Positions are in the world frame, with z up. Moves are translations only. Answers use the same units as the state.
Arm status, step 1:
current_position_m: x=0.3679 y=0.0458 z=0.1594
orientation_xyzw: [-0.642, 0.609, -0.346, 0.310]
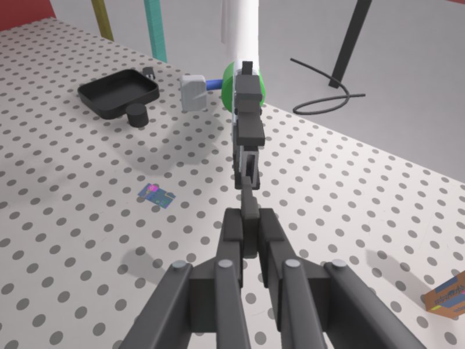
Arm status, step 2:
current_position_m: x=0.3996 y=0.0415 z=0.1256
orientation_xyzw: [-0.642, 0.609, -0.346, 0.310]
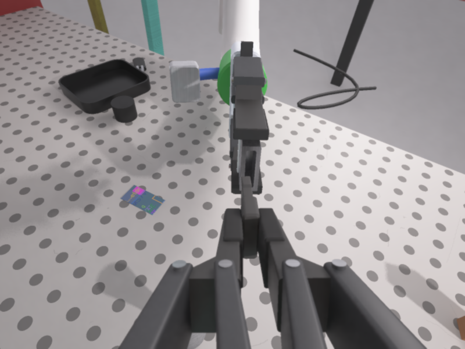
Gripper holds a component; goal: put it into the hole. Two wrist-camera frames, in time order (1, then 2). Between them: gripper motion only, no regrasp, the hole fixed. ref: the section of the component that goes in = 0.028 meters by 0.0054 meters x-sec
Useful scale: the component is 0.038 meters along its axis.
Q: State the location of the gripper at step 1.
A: x=0.3679 y=0.0458 z=0.1594

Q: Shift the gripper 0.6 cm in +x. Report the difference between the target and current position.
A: x=0.0060 y=0.0000 z=0.0000

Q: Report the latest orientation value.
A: [-0.642, 0.609, -0.346, 0.310]
